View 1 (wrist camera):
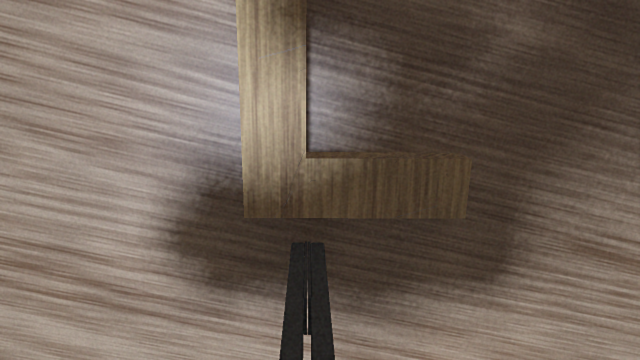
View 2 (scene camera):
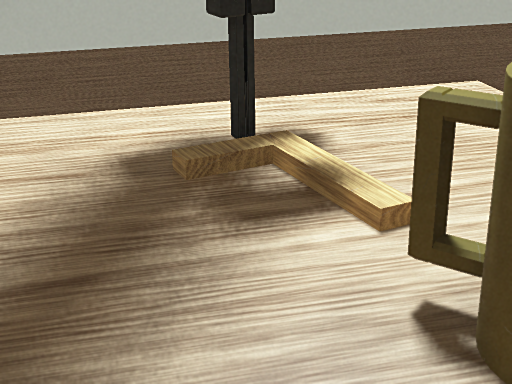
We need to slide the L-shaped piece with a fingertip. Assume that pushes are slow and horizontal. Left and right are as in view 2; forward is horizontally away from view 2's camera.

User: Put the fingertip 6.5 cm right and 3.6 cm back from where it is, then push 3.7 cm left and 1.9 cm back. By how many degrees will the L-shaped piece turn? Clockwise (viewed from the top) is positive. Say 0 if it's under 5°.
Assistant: 0
